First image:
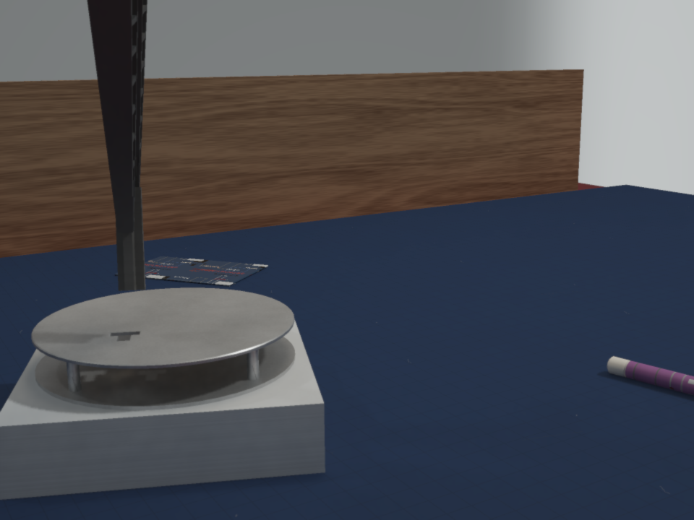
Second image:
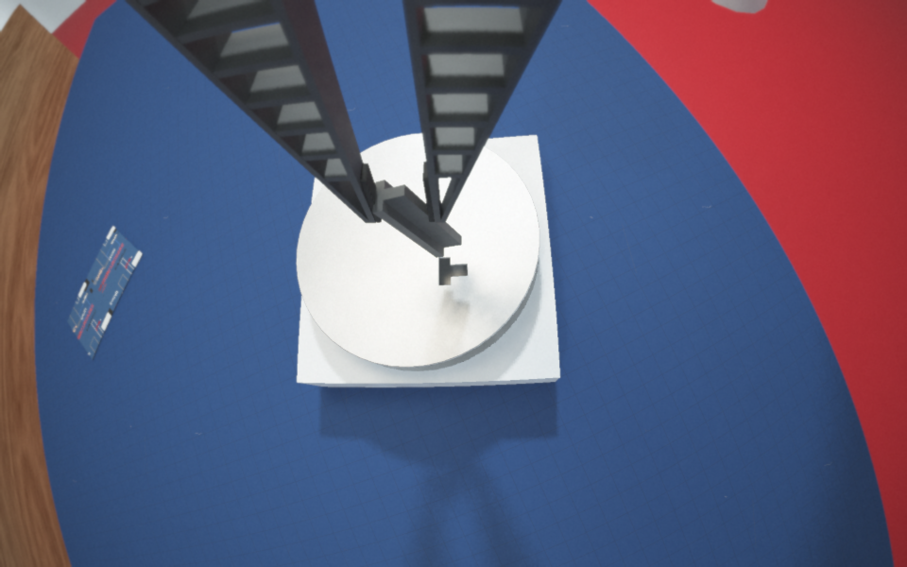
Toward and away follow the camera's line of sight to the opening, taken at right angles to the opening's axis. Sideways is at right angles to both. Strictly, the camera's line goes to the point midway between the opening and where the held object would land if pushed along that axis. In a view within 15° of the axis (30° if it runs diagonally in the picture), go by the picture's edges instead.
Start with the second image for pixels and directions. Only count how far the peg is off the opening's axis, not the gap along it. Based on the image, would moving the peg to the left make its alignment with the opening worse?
No
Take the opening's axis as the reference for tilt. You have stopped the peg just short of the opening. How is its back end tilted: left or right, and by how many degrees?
Left, 13°
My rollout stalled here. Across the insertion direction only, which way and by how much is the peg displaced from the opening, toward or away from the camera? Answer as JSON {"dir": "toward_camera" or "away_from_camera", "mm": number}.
{"dir": "away_from_camera", "mm": 3.2}
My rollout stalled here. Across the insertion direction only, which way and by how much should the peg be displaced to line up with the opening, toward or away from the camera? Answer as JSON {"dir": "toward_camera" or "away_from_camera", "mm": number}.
{"dir": "toward_camera", "mm": 3.2}
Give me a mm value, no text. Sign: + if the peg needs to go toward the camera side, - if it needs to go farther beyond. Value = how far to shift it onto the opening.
3.2
